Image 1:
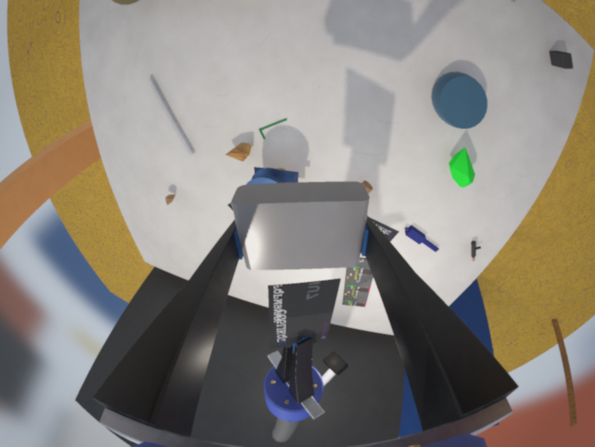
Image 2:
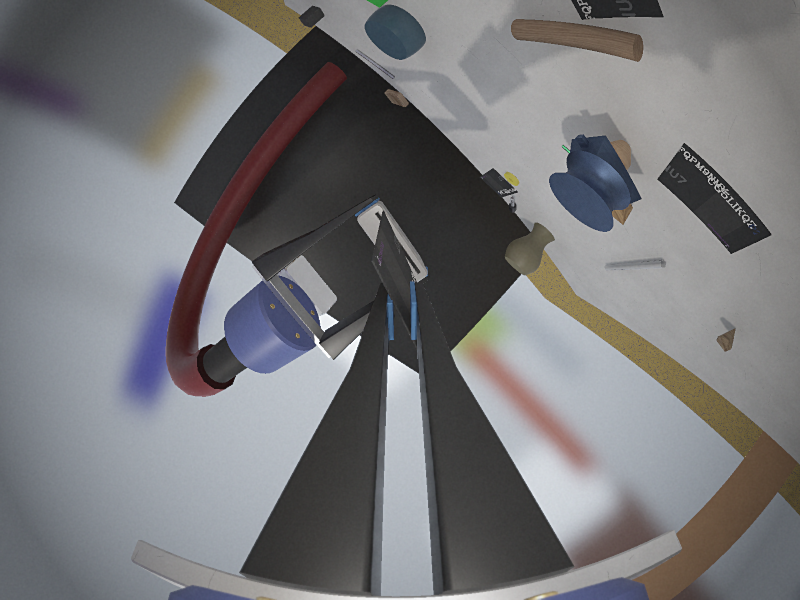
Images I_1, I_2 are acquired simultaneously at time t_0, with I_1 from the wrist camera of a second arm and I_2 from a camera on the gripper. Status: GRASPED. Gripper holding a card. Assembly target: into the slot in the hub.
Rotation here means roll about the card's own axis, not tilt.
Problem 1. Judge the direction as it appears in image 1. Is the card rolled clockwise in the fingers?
yes
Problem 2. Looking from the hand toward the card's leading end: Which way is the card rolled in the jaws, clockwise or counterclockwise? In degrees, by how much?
counterclockwise, 22 deg
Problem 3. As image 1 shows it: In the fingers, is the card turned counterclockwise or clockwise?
clockwise
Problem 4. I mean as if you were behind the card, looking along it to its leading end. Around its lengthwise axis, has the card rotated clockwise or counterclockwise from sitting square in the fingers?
counterclockwise
